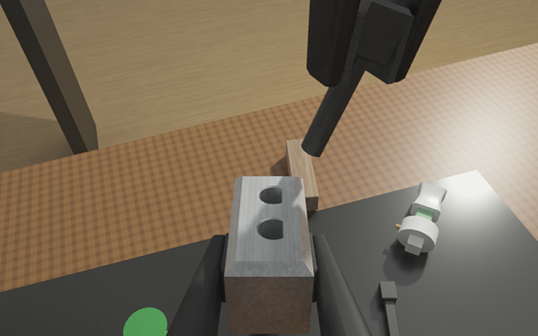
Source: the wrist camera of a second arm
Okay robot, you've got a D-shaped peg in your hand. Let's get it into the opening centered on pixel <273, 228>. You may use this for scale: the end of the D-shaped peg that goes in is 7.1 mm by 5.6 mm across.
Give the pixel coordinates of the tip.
(312, 149)

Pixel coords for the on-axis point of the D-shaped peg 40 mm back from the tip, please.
(378, 17)

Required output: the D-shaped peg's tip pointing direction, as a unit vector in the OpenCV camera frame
[-0.33, 0.74, 0.58]

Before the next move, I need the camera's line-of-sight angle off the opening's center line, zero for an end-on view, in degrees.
50°

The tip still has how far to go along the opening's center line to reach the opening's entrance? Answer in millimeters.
5.6 mm

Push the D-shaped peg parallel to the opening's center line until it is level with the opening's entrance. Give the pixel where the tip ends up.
(311, 165)

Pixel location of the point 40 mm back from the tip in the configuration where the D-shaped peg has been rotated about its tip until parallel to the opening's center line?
(321, 3)

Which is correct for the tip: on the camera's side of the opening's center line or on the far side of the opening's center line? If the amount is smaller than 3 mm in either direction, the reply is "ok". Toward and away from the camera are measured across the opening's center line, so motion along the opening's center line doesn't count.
Far side

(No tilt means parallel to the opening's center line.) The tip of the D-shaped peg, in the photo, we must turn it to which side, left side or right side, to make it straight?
right

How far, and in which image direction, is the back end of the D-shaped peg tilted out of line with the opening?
20° to the right

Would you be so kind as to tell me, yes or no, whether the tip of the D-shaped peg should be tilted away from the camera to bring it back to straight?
No

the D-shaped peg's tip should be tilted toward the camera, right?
yes
